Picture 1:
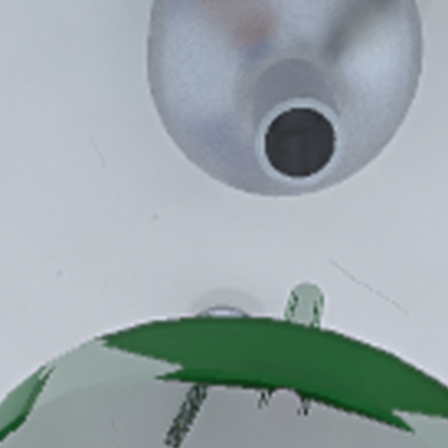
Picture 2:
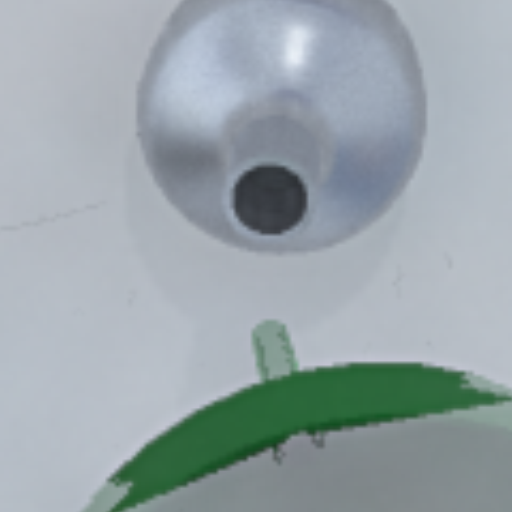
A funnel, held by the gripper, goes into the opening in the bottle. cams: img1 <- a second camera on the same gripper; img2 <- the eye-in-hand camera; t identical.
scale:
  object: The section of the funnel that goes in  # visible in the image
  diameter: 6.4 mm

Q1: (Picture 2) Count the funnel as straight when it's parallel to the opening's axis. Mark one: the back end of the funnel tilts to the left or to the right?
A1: right
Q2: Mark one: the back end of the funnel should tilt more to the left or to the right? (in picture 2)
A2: left
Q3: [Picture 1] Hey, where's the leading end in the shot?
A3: (306, 298)
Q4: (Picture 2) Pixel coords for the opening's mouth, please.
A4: (269, 199)
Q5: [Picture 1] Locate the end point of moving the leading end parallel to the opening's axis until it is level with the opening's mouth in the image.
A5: (283, 151)
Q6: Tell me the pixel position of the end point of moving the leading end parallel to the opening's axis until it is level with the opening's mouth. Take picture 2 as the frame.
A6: (286, 190)
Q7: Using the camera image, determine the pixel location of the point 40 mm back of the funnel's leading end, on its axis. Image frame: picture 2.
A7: (309, 487)
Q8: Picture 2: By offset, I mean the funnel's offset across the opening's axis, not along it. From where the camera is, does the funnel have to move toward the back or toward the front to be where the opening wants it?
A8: back
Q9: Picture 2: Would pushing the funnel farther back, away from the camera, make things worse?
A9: No
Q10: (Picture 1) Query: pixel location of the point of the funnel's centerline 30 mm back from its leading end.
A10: (285, 399)
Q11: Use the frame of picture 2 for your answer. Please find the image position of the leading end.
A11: (269, 335)
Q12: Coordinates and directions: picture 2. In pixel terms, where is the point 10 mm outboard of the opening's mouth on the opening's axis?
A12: (266, 220)
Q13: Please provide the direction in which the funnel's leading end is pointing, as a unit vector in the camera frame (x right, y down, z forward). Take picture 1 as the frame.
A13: [0.16, -0.59, 0.79]
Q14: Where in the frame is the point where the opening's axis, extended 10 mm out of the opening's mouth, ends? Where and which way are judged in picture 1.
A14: (303, 163)
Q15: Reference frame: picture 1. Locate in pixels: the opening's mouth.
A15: (300, 143)
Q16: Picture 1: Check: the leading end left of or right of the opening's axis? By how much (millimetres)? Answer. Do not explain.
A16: Left, 3.4 mm
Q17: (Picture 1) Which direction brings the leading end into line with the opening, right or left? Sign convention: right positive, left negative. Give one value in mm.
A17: 3.4
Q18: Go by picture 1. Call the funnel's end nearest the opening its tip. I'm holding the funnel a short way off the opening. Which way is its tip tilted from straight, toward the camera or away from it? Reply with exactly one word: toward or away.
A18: away
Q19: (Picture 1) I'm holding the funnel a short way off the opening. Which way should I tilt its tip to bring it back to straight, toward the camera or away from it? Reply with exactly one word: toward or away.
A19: toward
